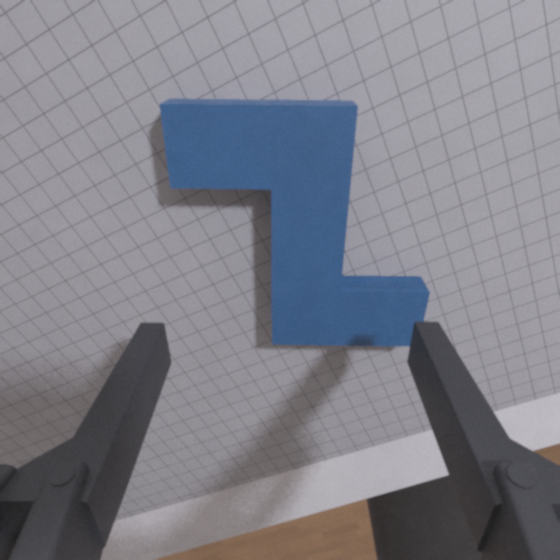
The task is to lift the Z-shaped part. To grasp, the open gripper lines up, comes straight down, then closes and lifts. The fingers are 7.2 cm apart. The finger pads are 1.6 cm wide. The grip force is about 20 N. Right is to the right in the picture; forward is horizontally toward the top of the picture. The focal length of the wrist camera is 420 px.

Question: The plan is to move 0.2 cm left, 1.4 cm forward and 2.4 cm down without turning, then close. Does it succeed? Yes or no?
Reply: Yes

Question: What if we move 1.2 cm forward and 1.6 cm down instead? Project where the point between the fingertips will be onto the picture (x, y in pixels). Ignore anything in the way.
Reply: [290, 282]

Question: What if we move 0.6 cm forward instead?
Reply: [288, 327]
